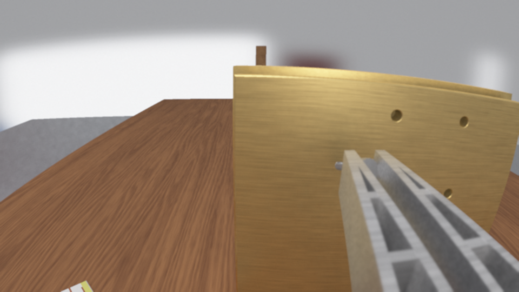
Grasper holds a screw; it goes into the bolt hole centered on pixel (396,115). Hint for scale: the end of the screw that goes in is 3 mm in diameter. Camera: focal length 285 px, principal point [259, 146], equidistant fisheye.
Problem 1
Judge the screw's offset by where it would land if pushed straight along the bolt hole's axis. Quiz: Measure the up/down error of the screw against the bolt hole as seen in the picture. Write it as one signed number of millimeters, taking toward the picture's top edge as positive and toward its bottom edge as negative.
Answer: -19 mm
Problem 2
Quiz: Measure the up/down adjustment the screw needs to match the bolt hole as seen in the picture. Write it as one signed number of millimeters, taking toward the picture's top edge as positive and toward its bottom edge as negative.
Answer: +19 mm
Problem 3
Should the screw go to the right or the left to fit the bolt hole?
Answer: It should go to the right.
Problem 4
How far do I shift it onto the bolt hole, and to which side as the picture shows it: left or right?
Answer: 21 mm to the right
